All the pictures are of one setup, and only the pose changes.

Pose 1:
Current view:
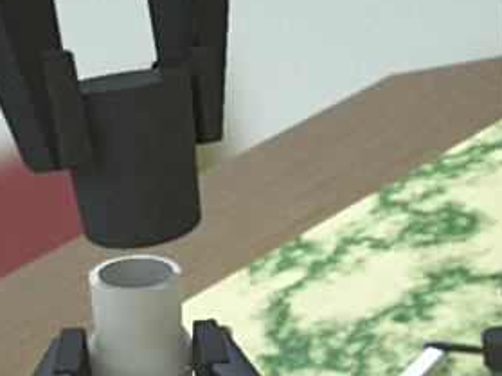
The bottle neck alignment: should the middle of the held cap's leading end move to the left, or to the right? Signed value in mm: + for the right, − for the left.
-2

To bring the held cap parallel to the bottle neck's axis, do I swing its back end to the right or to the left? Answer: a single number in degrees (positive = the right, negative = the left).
+5.6

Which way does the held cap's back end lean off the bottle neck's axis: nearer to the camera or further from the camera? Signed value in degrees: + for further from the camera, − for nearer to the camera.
-4.3

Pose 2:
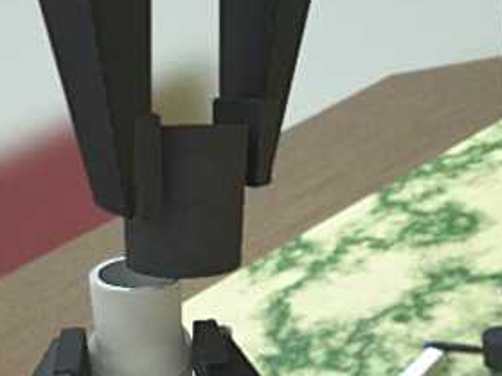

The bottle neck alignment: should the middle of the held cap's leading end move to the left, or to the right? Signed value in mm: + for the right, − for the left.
-10

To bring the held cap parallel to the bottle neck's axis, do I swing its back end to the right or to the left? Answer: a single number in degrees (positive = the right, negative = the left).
-1.1

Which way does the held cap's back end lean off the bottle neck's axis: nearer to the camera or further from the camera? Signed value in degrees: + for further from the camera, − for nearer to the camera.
+7.5

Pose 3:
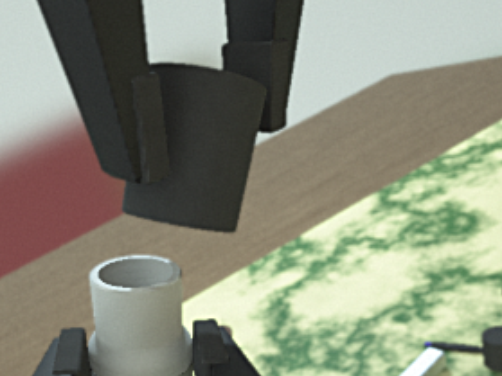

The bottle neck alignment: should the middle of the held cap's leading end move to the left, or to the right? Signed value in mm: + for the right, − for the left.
-9

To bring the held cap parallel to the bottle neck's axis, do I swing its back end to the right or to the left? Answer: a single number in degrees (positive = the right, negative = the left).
-12.1

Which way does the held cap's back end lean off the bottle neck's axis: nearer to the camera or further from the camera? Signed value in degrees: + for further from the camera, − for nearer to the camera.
+12.1

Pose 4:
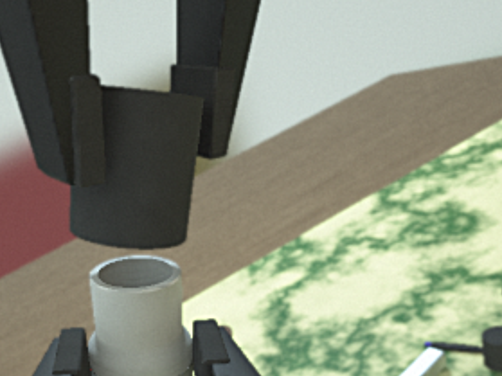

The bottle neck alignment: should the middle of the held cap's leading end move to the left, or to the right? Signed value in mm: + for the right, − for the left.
+1

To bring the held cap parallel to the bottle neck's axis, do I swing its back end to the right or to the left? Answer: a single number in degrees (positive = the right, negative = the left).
-8.1

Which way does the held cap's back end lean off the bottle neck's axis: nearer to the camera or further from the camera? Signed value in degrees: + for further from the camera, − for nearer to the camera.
+4.9

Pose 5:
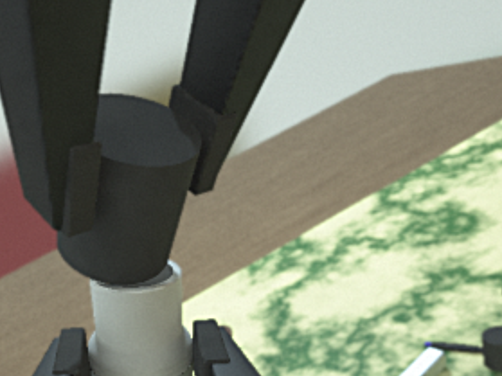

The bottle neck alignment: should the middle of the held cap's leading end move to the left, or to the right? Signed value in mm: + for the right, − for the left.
+4

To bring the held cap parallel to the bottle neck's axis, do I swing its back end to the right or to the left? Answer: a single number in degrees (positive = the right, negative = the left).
-11.5

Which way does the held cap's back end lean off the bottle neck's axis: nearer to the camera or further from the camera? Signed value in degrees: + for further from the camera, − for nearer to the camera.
-20.8
